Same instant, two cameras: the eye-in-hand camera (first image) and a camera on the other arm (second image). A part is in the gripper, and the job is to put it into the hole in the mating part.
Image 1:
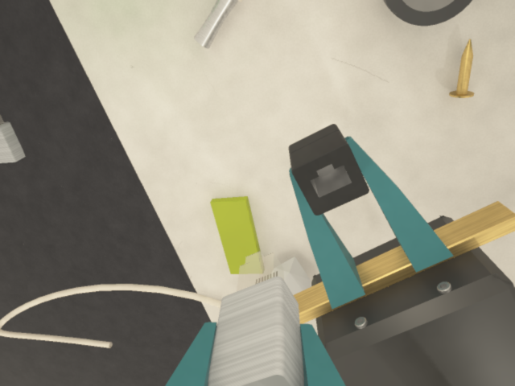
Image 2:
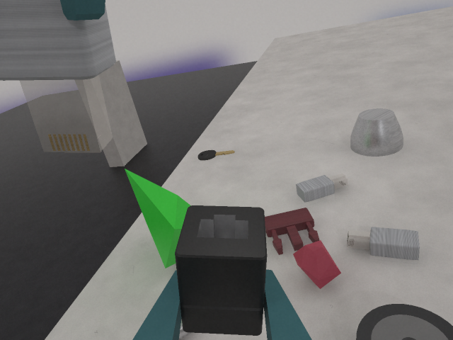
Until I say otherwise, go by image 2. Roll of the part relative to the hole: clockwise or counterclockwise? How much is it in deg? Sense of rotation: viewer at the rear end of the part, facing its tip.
1° clockwise

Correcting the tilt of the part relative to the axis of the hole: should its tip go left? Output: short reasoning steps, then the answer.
Tip at (79, 145)
20 mm back along its center line: (51, 43)
If it were straight, that would be at (55, 42)
The difference has a component of 3.9 px left
At about 6.11 px/mm, that's 3.9 / 6.11 = 0.6 mm
Its rear end leans asin(0.6 / 20) = 2° that way, so its tip points right
Answer: yes

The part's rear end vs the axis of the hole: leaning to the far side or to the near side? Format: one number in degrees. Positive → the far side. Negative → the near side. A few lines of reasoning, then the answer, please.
If it were straight, the part would be seen about 68° from end-on
It's seen about 67° from end-on
Its rear end leans 68 - 67 = 1° to the near side, so its tip points to the far side
Answer: -1

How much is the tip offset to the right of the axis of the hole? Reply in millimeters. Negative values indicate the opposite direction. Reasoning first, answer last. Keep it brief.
Tip at (79, 145), hole at (223, 228)
Gap along the axis ≈ 24.2 mm
Pushed straight in, it lands at (101, 237)
Its miss has a component of 122.3 px left
Scale that way ≈ 4.18 px/mm
Offset = 122.3 / 4.18 = 29.3 mm
Answer: -29.3

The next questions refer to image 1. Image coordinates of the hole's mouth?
(331, 181)

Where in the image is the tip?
(261, 266)

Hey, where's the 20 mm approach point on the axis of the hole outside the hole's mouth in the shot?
(340, 208)

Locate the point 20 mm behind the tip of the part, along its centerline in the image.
(259, 314)

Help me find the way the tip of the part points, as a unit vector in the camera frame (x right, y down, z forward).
[0.03, -0.45, 0.89]

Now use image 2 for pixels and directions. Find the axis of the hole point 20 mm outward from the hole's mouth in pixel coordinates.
(222, 156)

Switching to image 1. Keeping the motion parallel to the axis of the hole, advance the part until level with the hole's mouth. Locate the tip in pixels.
(263, 227)

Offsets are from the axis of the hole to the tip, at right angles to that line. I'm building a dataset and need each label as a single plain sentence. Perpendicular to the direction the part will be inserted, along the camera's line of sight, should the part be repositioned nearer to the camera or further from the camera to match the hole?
It should be repositioned nearer to the camera.
